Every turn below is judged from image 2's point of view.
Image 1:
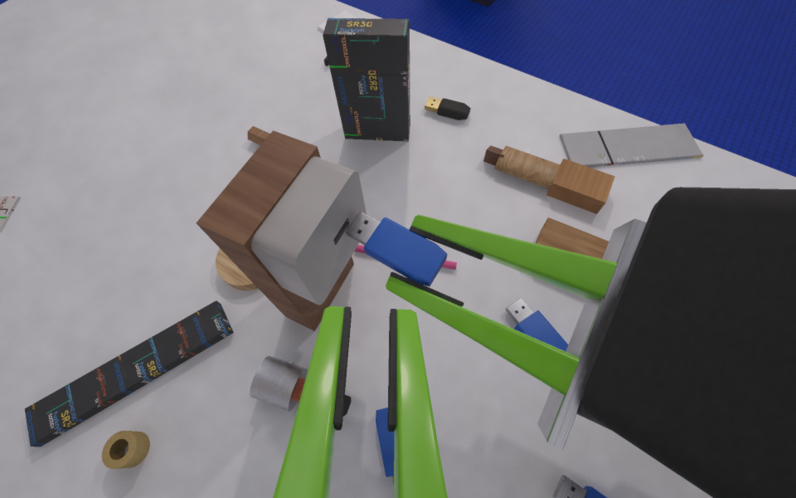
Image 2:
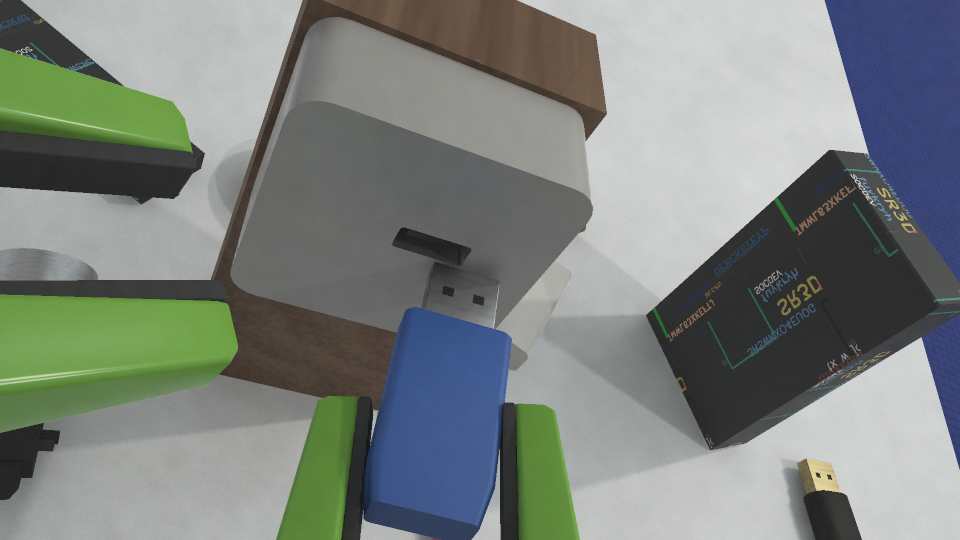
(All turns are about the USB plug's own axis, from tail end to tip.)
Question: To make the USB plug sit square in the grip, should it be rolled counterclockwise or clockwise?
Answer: counterclockwise
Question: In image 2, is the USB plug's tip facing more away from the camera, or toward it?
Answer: away
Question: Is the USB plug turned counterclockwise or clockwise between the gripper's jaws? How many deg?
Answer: 13° clockwise
